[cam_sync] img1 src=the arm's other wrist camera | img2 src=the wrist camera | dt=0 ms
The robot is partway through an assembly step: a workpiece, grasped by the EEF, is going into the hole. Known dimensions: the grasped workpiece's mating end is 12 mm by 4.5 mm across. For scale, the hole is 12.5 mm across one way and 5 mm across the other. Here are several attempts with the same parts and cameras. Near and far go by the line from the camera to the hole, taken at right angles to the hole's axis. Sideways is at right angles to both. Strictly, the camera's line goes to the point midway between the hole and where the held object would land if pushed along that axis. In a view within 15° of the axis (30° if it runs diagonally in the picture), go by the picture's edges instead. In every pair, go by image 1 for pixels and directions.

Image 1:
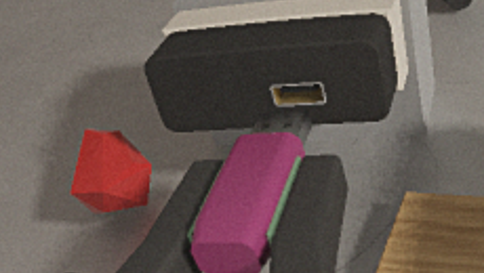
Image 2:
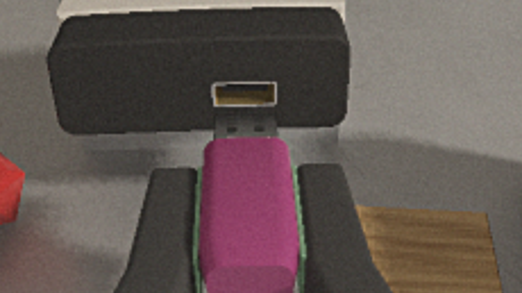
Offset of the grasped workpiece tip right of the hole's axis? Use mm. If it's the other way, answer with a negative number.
0.0
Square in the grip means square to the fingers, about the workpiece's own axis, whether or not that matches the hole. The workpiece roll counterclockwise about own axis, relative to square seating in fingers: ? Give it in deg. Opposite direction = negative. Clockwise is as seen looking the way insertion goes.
0
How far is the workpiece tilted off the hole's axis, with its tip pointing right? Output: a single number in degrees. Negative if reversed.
0
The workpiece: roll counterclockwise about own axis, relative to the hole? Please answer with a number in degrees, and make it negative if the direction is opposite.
0

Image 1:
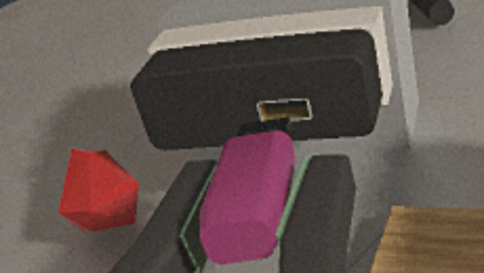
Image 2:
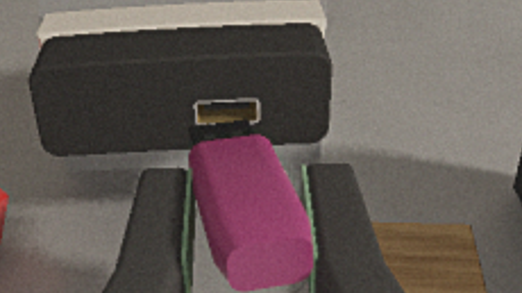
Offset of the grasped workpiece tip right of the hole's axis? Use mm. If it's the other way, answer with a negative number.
-2.0
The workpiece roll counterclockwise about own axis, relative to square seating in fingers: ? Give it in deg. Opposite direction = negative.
1
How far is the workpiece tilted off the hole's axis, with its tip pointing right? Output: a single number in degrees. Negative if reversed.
-4
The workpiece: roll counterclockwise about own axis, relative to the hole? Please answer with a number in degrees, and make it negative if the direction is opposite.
0

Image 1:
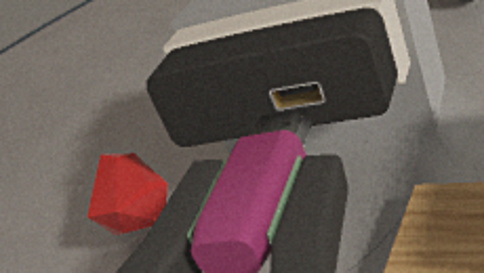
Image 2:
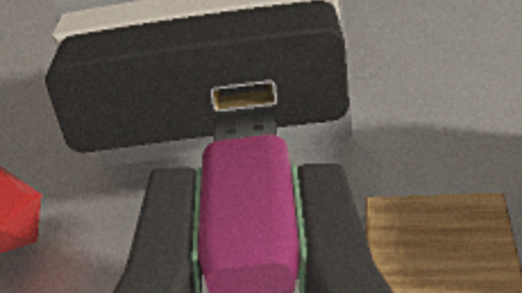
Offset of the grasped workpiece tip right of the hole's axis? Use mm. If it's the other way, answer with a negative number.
0.1
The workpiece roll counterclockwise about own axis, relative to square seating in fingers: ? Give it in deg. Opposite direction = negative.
7
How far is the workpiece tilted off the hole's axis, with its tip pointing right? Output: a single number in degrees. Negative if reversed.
0
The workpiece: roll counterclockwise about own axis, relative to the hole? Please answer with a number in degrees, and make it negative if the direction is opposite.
0

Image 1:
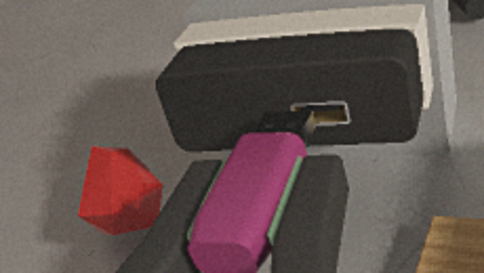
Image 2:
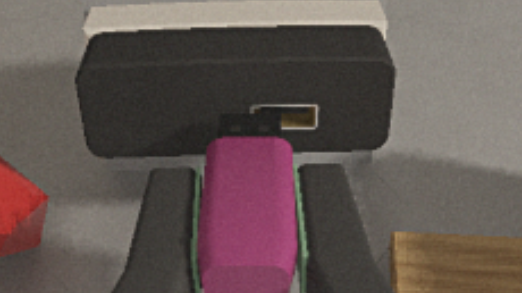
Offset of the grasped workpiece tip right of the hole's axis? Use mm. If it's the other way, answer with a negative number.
-5.9
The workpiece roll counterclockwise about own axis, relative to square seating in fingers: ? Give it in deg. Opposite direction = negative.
0
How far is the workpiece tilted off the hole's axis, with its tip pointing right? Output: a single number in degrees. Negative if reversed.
2
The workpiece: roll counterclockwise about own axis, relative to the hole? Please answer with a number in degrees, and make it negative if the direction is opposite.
0

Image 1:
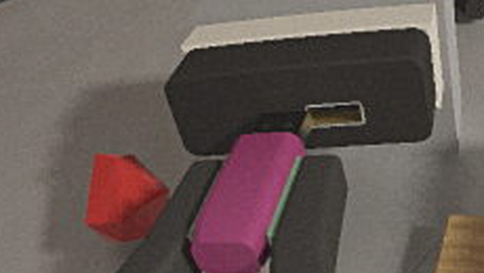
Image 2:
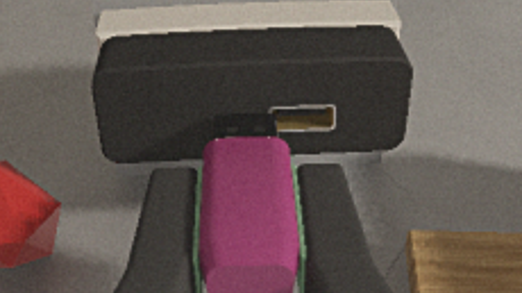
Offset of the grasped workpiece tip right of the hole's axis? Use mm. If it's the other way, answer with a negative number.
-10.1
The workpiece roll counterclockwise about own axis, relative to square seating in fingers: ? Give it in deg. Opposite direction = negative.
0
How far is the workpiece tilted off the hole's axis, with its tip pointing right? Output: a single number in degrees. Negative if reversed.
2
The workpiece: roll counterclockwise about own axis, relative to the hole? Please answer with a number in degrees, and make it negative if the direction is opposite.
0
